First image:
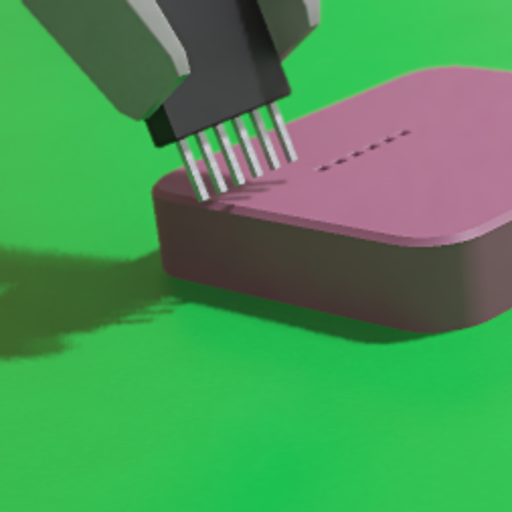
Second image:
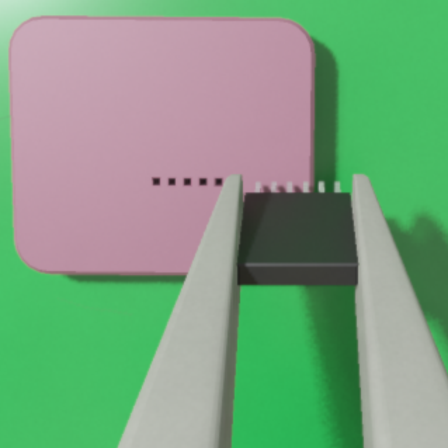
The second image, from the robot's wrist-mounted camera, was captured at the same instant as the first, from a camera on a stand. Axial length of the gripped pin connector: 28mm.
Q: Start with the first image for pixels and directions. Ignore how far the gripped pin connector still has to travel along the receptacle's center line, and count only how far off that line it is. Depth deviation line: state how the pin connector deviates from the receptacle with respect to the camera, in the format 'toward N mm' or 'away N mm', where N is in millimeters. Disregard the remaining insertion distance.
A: toward 11.8 mm

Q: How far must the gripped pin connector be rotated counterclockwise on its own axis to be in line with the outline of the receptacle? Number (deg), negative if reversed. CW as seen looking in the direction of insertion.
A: -0.5

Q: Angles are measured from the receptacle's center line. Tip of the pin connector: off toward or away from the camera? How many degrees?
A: Toward, 14.9°

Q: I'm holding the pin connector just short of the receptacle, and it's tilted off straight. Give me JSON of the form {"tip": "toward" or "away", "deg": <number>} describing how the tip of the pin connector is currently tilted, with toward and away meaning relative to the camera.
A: {"tip": "toward", "deg": 14.9}

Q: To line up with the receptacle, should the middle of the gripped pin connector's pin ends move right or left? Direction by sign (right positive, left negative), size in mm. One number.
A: 11.8

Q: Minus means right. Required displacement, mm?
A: -11.8 mm

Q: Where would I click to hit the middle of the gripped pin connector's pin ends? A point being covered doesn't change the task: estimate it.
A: (249, 180)

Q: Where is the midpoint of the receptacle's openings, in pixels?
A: (363, 150)

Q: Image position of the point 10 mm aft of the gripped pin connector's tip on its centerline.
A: (211, 84)

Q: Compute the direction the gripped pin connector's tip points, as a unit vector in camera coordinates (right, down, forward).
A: [0.37, 0.91, 0.17]

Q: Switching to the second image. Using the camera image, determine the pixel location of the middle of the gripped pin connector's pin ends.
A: (297, 184)

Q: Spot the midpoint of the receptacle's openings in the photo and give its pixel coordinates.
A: (195, 182)

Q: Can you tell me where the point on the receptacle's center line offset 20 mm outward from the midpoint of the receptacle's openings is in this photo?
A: (179, 194)

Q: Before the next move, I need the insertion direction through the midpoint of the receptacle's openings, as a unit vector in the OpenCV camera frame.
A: [0.00, -0.13, 0.99]

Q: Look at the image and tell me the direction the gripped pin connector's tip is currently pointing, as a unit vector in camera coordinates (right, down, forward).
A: [0.00, -0.47, 0.88]

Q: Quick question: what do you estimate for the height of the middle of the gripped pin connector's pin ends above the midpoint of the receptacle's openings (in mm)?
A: 1.9

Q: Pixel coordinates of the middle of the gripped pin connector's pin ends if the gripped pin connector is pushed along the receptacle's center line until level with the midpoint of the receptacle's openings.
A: (297, 183)

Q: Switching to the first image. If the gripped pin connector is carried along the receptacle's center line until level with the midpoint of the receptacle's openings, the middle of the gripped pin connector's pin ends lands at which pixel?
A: (251, 199)
